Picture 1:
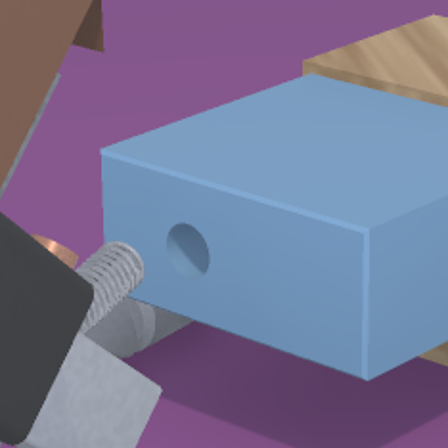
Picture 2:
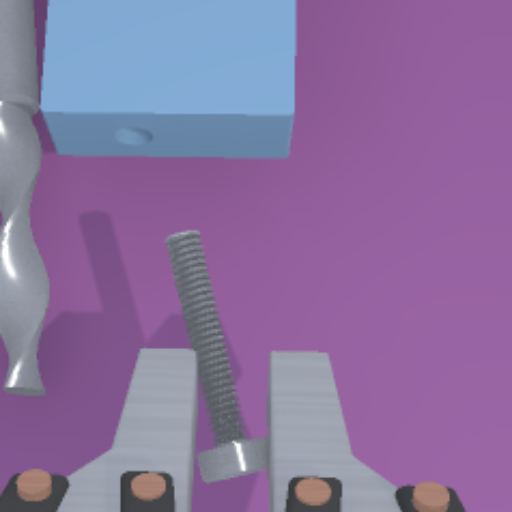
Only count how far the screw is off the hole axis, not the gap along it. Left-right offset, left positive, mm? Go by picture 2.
-8.9 mm
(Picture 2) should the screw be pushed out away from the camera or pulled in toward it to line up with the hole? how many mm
pushed out away from the camera, 7.9 mm
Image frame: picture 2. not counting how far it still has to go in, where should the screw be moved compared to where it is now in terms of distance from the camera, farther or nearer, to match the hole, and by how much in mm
farther, 7.9 mm
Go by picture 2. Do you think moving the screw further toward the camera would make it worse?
Yes
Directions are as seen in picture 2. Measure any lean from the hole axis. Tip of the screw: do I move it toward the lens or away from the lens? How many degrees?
Away from the lens, 5°
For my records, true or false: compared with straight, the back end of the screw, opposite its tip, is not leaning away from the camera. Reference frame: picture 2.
False
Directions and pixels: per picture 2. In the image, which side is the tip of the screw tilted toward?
Left
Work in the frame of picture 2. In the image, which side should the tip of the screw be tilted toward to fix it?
Right
